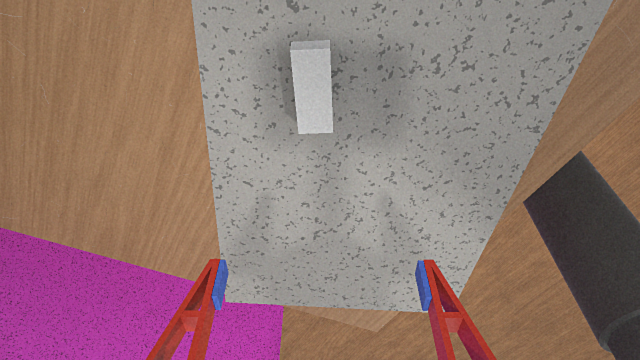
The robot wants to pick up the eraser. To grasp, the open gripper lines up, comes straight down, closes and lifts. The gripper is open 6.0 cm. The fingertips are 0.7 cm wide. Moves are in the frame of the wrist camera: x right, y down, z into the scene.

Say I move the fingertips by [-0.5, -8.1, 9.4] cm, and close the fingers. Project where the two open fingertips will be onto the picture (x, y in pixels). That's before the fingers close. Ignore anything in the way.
[257, 81] and [367, 81]

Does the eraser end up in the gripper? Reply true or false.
true
